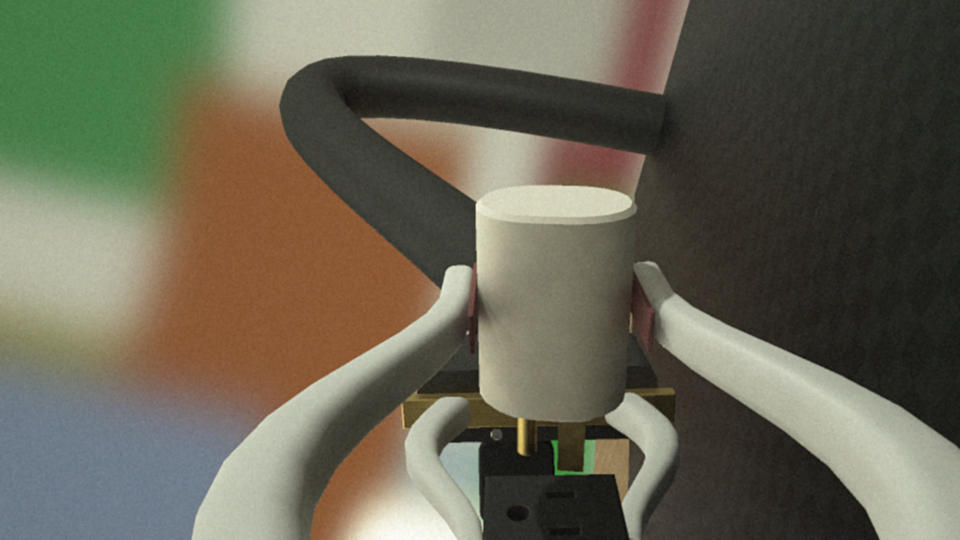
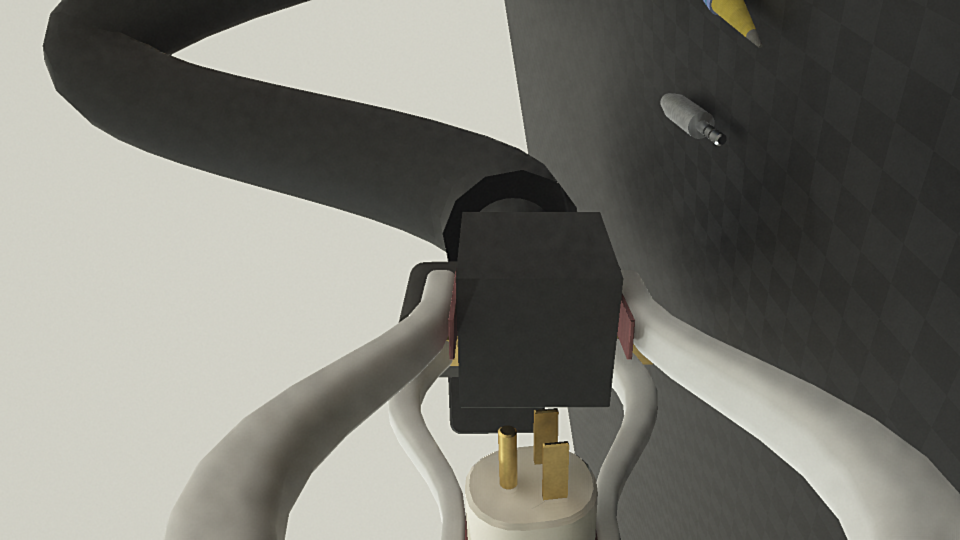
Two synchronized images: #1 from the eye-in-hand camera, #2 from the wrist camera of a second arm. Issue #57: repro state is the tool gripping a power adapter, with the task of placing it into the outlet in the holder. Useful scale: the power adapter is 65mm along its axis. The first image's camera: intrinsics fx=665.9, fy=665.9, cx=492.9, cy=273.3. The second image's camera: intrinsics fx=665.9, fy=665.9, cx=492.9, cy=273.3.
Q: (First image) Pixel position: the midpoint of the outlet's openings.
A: (542, 511)

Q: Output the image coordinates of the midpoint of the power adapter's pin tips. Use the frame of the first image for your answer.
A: (550, 453)

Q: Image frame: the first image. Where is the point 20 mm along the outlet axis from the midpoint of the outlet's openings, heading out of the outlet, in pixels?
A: (541, 444)

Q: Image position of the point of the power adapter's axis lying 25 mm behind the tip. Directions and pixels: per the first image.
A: (552, 364)

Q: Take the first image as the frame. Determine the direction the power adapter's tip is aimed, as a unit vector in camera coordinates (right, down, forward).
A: [0.01, 0.94, 0.35]

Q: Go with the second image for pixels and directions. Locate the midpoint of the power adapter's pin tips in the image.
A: (530, 427)

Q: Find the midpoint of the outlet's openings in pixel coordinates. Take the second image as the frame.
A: (520, 371)

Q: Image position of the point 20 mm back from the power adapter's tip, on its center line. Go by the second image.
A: (530, 487)

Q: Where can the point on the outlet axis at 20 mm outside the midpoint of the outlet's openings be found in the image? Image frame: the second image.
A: (518, 432)

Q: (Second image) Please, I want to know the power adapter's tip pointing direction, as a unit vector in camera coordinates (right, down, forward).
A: [-0.03, -0.89, -0.46]

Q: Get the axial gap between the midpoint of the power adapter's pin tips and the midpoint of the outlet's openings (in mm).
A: 11.7 mm

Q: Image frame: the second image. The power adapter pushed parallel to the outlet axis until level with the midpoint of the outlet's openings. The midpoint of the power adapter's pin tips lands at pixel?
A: (532, 390)

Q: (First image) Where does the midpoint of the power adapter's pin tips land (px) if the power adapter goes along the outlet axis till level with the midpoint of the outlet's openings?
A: (550, 490)

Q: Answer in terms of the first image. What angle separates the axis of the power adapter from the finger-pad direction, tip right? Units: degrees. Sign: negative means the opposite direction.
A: -1

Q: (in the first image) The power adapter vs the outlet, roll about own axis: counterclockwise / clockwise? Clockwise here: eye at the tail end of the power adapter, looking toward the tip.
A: Clockwise

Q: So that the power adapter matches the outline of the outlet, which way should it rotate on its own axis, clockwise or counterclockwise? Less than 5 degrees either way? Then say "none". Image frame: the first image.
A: Counterclockwise

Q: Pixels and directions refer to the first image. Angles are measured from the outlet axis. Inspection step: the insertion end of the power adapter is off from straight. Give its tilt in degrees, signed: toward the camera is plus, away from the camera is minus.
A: 2°

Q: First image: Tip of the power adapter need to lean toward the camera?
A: No

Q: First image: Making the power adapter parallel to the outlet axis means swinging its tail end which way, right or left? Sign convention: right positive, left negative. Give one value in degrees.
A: -1

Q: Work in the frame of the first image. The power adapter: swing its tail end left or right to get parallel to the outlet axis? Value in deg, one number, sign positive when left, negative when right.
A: 1

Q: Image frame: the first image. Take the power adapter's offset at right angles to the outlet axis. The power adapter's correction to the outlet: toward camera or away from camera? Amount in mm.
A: Toward camera, 7.7 mm.

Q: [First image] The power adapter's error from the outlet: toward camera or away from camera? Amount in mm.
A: Away from camera, 7.7 mm.

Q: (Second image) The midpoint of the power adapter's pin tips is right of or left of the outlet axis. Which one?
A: Right

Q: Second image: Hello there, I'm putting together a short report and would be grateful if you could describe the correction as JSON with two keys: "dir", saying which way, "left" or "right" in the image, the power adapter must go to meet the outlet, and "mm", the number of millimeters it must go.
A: {"dir": "left", "mm": 3.0}
